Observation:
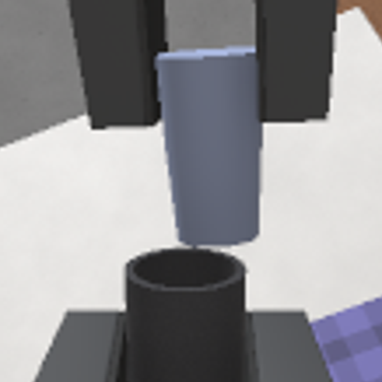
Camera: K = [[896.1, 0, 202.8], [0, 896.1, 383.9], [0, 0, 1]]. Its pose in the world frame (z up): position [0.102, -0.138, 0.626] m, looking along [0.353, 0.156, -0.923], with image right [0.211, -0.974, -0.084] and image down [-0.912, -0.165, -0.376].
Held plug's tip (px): x=218, y=236
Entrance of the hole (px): x=185, y=268
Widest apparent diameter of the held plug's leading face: 81 px
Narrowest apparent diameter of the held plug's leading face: 21 px
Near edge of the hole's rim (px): x=184, y=287
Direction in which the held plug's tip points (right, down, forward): [0.06, 0.91, 0.41]
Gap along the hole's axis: 0.0014 m
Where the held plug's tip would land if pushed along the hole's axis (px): x=218, y=244
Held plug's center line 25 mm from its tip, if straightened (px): x=219, y=86

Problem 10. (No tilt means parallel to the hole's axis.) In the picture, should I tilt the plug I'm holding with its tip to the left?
Yes

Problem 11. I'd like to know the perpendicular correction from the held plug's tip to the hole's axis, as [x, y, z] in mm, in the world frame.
[-9.8, 2.9, 7.9]

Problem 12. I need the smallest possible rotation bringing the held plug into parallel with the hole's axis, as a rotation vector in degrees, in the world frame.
[3, -3, -2]

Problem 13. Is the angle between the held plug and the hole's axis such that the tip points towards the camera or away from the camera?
Towards

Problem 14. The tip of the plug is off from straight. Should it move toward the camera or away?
away

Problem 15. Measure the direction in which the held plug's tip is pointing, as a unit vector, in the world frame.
[-0.68, -0.14, -0.72]

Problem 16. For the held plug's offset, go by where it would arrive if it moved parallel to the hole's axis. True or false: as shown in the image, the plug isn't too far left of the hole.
True

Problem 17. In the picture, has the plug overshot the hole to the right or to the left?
It has overshot to the right.

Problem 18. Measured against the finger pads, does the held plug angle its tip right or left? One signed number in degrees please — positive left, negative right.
0

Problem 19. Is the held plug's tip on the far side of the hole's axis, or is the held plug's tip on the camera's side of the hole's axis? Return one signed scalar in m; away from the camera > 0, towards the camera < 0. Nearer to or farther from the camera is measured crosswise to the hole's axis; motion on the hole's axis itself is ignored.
+0.0117

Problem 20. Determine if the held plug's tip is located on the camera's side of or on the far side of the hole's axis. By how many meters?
Far side, 0.0117 m
